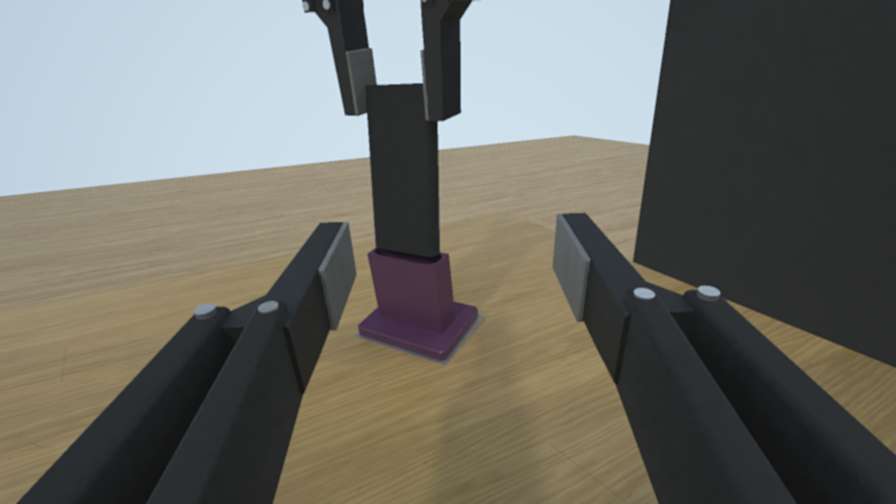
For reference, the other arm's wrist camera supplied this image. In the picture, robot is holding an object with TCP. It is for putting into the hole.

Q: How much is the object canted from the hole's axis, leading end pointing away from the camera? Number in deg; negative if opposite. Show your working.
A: Leading end at [407, 249]
50 mm back along its center line: [403, 171]
If it were straight, that would be at [395, 174]
The difference has a component of 3.8 px away from the camera
At about 0.5 px/mm, that's 3.8 / 0.5 = 7.6 mm
Its rear end leans asin(7.6 / 50) = 9° that way, so its leading end points towards the camera
Answer: -9
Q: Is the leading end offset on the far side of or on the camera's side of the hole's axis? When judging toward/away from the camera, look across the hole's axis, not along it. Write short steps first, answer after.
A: Leading end at [407, 249], hole at [407, 253]
Gap along the axis ≈ 2.0 mm
Pushed straight in, it lands at [407, 251]
Its miss has a component of 1.8 px away from the camera
Scale that way ≈ 0.71 px/mm
Offset = 1.8 / 0.71 = 2.5 mm
Answer: far side
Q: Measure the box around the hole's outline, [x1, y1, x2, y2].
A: [374, 244, 442, 264]
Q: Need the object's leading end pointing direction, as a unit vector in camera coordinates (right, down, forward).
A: [0.01, 0.95, 0.32]
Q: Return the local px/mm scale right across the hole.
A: 1.6
